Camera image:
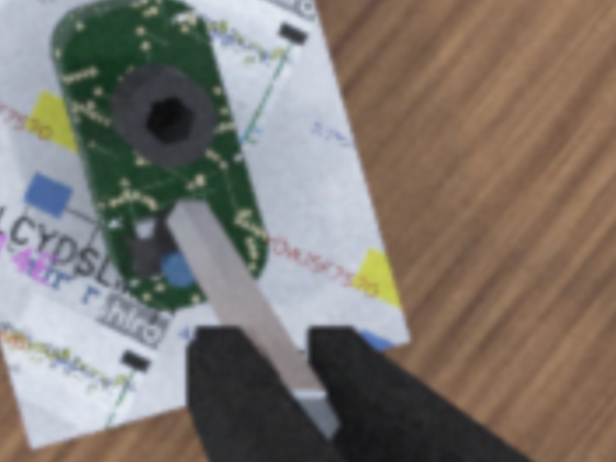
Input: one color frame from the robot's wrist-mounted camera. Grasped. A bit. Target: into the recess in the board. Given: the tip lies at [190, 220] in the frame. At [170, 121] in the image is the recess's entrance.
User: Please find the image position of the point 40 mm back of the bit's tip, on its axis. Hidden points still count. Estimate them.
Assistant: [263, 346]

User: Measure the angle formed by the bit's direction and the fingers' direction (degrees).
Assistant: 5°

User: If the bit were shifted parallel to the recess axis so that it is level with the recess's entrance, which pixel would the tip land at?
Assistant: [170, 197]

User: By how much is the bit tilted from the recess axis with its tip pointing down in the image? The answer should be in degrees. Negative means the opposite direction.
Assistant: -4

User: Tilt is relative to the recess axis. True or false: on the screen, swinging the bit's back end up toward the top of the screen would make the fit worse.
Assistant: False

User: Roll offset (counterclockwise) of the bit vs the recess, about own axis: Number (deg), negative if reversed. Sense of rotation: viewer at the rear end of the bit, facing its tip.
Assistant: -16

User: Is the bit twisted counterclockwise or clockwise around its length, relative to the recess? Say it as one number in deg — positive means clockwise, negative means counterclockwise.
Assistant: 16

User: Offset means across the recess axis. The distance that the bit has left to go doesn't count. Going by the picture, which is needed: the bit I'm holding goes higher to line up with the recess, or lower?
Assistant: higher

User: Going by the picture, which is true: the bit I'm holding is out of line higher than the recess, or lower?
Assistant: lower
